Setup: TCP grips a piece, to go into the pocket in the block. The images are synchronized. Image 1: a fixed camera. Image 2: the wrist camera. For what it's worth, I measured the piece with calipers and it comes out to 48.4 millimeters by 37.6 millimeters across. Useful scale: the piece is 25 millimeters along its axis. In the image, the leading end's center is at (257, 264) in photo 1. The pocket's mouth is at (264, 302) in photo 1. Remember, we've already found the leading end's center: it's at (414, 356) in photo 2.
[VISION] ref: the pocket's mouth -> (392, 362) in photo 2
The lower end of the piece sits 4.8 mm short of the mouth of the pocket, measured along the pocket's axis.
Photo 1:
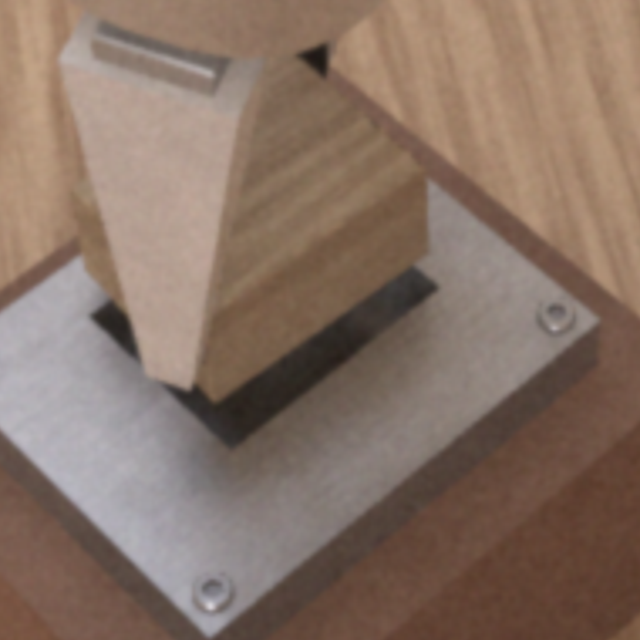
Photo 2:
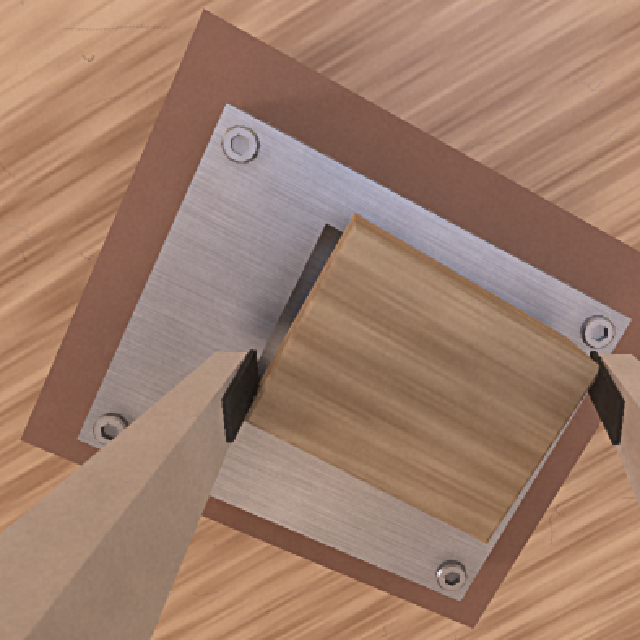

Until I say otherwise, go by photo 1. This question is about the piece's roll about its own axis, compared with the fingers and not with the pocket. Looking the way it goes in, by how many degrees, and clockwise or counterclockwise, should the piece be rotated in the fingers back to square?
It should be rotated 31° counterclockwise back to square.
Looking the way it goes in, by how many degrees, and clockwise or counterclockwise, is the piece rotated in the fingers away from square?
It's rotated 31° clockwise away from square.
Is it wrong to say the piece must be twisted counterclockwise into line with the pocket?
No
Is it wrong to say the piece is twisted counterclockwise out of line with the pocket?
Yes
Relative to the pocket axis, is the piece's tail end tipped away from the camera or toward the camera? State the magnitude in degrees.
1° away
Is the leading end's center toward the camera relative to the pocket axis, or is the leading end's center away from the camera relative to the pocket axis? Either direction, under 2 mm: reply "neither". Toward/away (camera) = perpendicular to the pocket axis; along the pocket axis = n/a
Away
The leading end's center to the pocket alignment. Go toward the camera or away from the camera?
Toward
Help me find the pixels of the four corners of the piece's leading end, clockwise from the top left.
(90, 274), (295, 138), (423, 255), (215, 401)
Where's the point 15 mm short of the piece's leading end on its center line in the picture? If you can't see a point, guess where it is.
(251, 212)
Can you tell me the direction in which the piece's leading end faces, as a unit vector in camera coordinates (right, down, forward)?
[0.04, 0.67, 0.74]
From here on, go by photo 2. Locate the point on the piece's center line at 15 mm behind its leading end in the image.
(420, 377)
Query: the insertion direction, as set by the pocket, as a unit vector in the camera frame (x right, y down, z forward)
[-0.07, -0.27, 0.96]
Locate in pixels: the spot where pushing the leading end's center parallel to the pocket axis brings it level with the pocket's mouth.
(412, 349)
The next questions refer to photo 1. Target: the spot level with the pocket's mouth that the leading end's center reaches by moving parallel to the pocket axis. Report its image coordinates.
(258, 280)
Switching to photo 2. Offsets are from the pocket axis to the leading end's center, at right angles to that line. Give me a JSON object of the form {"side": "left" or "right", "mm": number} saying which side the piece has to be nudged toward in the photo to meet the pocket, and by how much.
{"side": "left", "mm": 4.5}
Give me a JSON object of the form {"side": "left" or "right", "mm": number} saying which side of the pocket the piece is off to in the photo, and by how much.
{"side": "right", "mm": 4.5}
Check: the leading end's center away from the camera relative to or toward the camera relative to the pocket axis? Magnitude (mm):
1.9 mm toward
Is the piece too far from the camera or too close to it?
Too close to the camera, by 1.9 mm.
